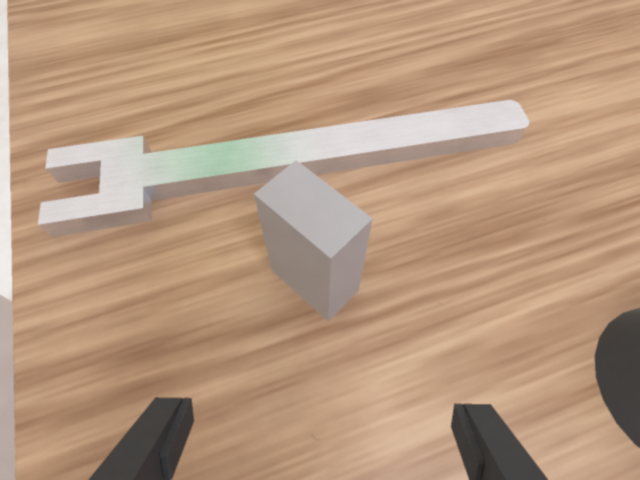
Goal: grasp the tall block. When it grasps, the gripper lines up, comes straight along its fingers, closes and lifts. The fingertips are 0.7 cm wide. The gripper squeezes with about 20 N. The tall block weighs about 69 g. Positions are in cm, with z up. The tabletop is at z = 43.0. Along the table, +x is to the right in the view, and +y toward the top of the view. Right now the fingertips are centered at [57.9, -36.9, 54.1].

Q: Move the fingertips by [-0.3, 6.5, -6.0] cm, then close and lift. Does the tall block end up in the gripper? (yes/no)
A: no

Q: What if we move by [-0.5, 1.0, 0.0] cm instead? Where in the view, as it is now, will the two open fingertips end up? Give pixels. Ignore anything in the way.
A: [179, 366] and [426, 371]

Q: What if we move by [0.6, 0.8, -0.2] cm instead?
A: [222, 374] and [467, 379]

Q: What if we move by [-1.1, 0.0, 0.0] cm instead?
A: [146, 408] and [404, 414]
